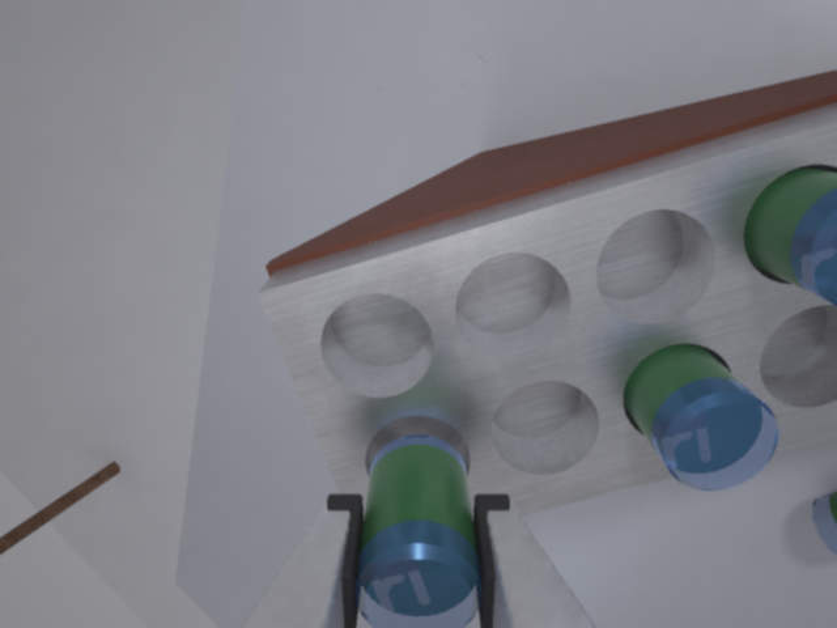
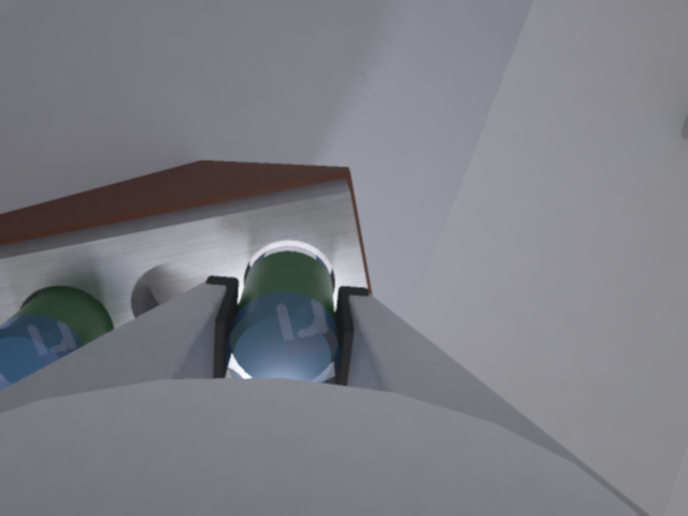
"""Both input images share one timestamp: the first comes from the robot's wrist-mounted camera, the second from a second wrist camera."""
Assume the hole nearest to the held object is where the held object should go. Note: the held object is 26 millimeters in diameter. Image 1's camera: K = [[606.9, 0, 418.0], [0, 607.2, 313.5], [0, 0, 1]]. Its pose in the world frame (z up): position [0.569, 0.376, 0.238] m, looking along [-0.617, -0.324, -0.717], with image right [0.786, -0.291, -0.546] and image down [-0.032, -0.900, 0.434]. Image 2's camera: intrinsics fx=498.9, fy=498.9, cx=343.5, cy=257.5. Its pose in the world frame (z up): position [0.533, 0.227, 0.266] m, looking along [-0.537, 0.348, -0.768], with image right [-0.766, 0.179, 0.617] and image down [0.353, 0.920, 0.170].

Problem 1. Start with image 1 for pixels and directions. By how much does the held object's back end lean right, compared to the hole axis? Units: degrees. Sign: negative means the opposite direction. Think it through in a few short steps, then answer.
Leading end at [418, 472]
30 mm back along its center line: [418, 550]
If it were straight, that would be at [418, 550]
The difference has a component of 0.5 px right
At about 4.45 px/mm, that's 0.5 / 4.45 = 0.1 mm
Its back end leans asin(0.1 / 30) = 0° that way
So: 0
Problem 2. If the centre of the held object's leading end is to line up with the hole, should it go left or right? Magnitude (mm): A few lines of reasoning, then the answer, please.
Leading end at [418, 472], hole at [417, 462]
Gap along the axis ≈ 2.8 mm
Pushed straight in, it lands at [418, 466]
Its miss has a component of 0.2 px right
Scale that way ≈ 3.64 px/mm
Offset = 0.2 / 3.64 = 0.1 mm
So: Left, 0.1 mm
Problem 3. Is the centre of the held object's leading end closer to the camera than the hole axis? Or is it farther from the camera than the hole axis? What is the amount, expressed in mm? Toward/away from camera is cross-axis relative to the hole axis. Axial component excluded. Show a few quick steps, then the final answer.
Image 1: leading end at [418, 472], hole at [417, 462]
Image 2: leading end at [289, 283], hole at [289, 283]
Let g be the gap along the axis, d the offset away from image 1's camera, and s the offset to the right in image 1
s ≈ 0.1 mm
In image 1 it looks 2.7 mm out along the axis: 0.55 g + 0.83 d = 2.7
In image 2 it looks -0.2 mm out along the axis: 0.39 g - 0.92 d = -0.2
Solving: g = 2.8 mm, d = 1.4 mm
So: Farther, 1.4 mm
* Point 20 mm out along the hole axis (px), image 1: [417, 508]
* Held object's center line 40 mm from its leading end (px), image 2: [283, 349]
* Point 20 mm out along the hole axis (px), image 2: [287, 312]
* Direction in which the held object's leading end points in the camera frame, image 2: [-0.07, -0.34, 0.94]
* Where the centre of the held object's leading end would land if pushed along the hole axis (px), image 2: [289, 279]
